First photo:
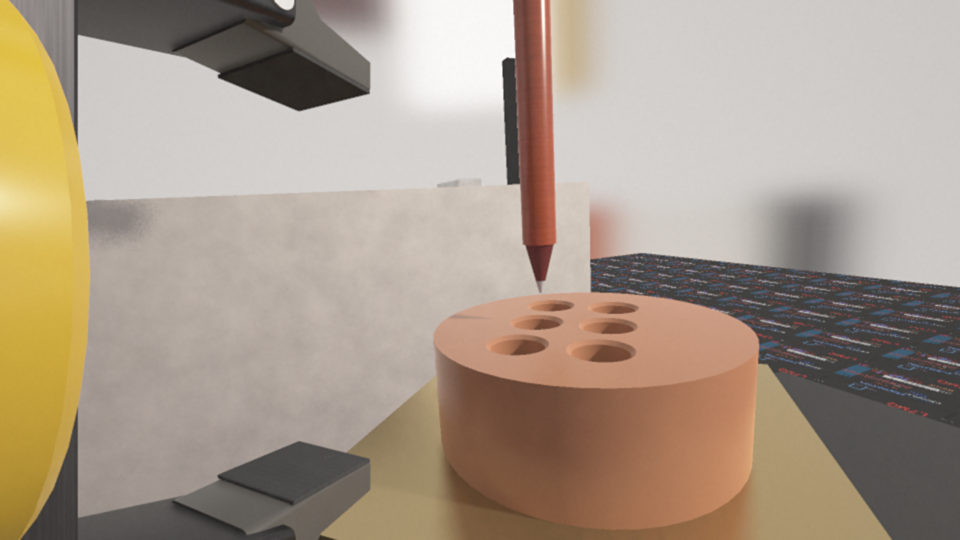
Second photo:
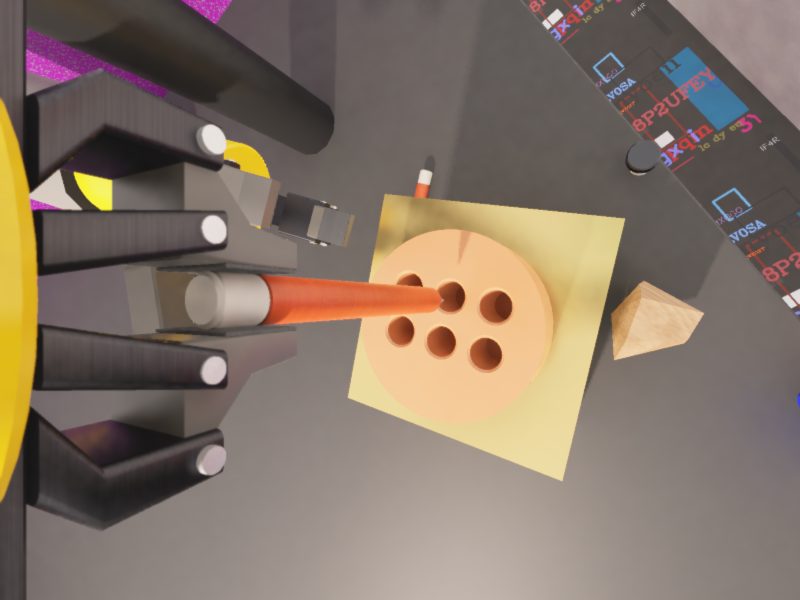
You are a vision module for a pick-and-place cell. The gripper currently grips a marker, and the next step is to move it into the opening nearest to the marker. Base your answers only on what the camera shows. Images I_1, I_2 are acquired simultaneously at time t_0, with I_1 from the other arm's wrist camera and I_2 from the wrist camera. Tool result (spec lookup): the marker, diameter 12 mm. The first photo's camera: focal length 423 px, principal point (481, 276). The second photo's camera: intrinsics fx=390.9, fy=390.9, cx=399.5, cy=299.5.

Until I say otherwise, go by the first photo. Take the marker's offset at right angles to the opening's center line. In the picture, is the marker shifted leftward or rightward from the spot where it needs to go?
It's shifted rightward.
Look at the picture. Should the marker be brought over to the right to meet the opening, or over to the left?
left
